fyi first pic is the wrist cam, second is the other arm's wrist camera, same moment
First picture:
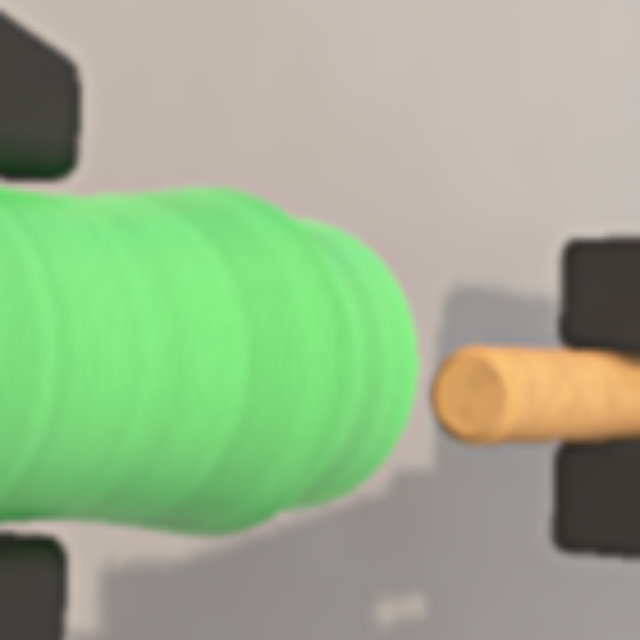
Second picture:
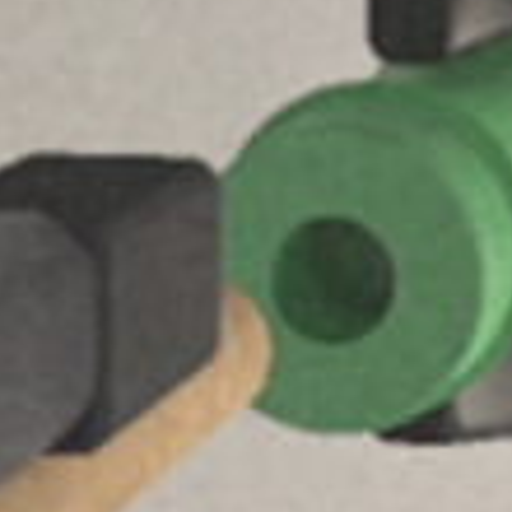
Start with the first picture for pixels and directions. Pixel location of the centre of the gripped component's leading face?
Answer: (287, 364)
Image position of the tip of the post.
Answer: (470, 395)
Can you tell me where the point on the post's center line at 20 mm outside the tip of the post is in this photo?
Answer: (330, 395)
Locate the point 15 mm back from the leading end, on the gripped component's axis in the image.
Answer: (146, 361)
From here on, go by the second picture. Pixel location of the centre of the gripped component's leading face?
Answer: (332, 280)
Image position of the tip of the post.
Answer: (203, 344)
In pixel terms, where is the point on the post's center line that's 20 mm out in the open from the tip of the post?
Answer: (307, 266)
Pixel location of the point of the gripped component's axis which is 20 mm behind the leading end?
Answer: (411, 217)
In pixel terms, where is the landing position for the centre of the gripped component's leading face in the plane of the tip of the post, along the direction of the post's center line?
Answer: (203, 382)
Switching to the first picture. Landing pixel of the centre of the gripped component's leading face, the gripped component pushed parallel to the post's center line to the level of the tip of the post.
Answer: (471, 370)
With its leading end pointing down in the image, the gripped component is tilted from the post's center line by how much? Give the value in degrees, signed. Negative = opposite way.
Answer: 0
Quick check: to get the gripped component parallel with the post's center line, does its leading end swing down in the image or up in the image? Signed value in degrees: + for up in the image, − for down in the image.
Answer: 0
